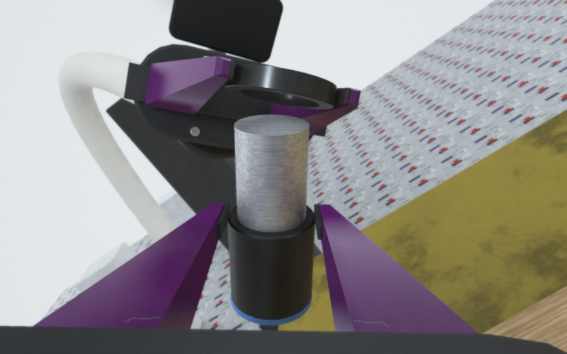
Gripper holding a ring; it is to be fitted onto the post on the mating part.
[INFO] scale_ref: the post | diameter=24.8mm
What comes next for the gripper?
Tilt the ring's tail end 9.5° left and 19.5° towards the camera, pivoting on its leading end. Move the ring 2.4 mm left and 1.5 mm towards the camera. Then push it straight on.
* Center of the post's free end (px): (271, 124)
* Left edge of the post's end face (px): (234, 123)
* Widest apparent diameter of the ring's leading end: 110 px
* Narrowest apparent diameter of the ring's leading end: 14 px
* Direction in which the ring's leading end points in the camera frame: [-0.17, 0.98, 0.06]
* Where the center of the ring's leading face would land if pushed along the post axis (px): (279, 123)
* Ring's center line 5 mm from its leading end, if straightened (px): (279, 83)
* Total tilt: 21.6°
